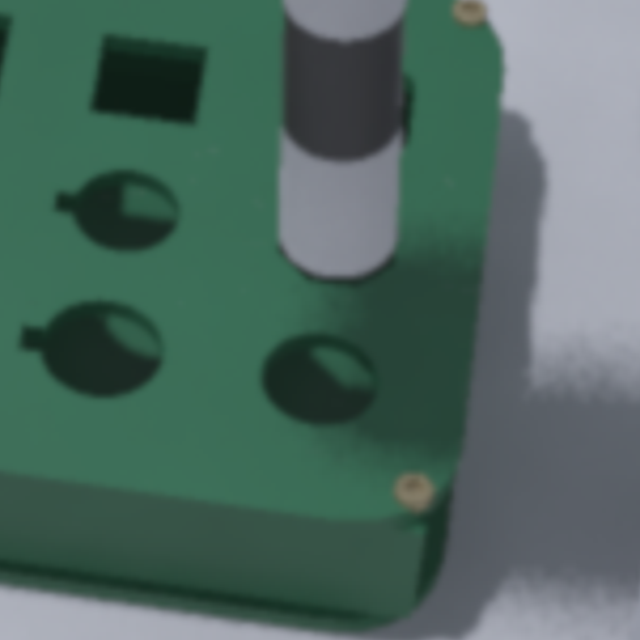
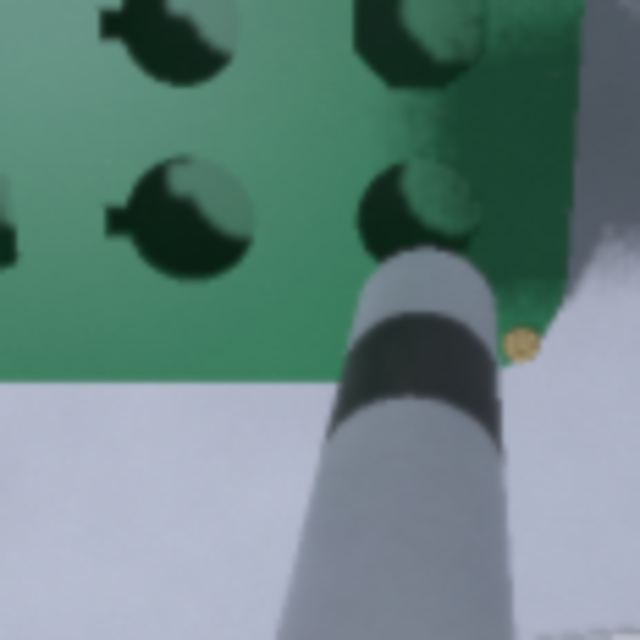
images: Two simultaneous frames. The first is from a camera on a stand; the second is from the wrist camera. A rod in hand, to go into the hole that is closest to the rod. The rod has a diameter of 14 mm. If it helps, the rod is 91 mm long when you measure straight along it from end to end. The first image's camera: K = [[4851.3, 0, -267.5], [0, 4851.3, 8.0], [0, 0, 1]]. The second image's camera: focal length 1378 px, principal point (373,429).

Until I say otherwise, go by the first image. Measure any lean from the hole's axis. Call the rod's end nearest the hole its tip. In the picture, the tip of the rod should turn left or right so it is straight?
left
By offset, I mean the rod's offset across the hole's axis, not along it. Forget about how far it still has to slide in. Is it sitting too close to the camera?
Yes
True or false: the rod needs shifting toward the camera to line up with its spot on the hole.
False
